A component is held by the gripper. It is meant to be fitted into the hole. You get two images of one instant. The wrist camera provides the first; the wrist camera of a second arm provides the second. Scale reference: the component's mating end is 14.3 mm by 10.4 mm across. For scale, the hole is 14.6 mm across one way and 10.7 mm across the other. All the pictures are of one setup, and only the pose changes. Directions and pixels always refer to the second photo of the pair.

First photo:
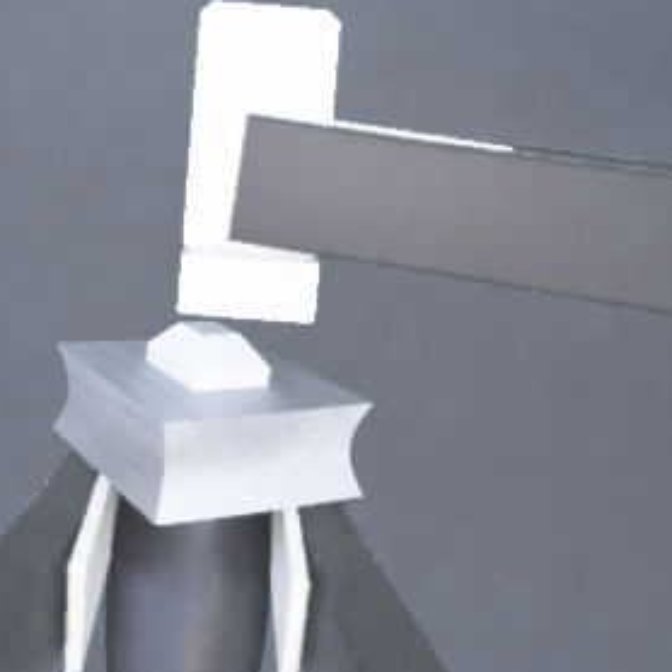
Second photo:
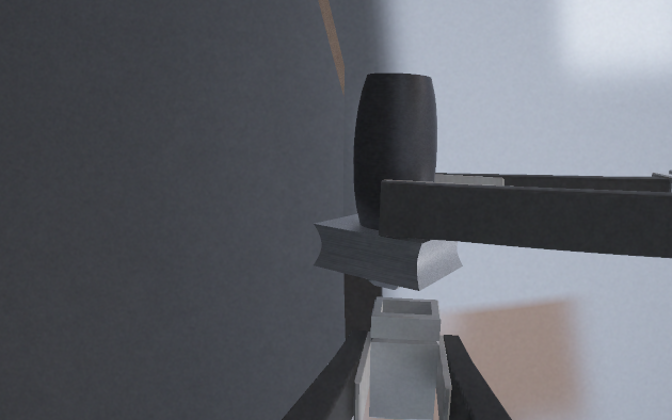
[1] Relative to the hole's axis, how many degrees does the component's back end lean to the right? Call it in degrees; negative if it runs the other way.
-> 0
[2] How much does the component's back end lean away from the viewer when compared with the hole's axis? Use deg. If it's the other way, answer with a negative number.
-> 0
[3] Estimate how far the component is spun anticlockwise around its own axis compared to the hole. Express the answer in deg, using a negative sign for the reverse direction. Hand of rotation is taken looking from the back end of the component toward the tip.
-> -28
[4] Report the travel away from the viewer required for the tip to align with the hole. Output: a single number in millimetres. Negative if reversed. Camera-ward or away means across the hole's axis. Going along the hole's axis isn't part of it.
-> -4.2
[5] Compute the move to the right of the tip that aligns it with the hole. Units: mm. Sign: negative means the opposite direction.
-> 5.5

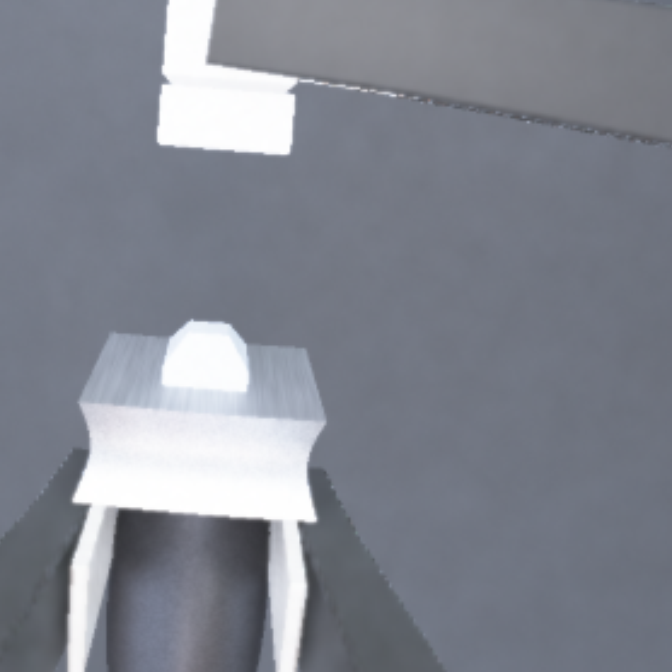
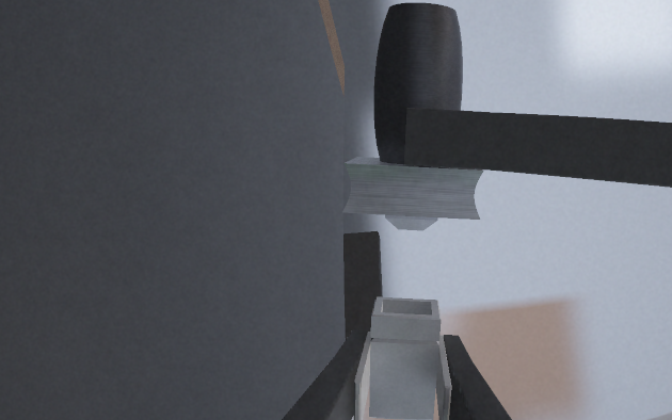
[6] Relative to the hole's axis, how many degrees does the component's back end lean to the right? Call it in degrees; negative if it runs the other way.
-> 0
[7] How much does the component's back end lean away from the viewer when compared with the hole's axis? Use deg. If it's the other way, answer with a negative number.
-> 0
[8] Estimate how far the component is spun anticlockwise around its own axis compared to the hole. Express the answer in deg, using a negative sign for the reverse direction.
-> 0
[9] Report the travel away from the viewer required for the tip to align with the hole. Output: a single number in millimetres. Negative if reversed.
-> 0.0
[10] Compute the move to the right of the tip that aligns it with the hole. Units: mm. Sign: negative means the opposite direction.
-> 0.0

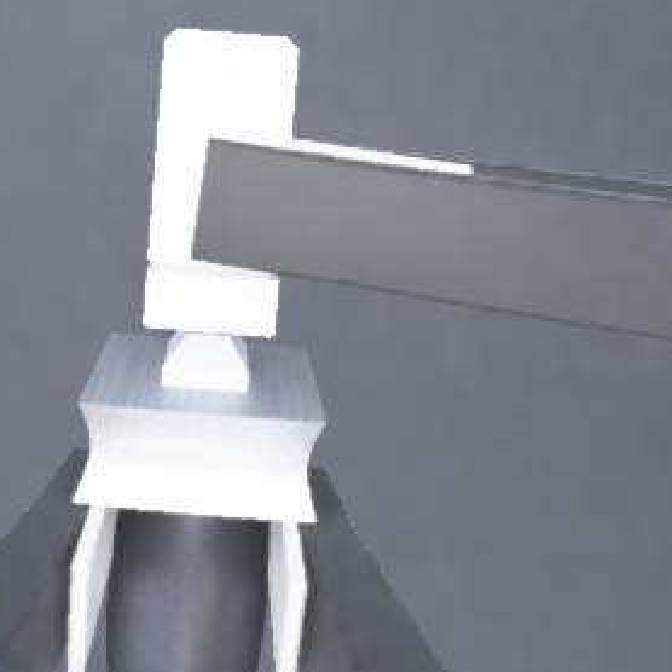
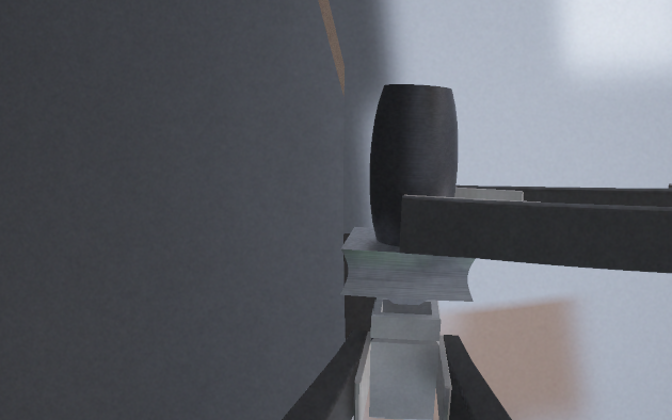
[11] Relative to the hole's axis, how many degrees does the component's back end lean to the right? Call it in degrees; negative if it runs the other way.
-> 0
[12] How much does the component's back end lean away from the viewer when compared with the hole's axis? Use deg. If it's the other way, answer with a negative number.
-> 0
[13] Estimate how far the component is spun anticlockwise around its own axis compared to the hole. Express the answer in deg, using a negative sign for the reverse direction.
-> 0
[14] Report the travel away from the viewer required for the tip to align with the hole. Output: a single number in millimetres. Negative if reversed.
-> 0.1
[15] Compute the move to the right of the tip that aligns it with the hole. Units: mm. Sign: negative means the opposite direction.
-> 0.1
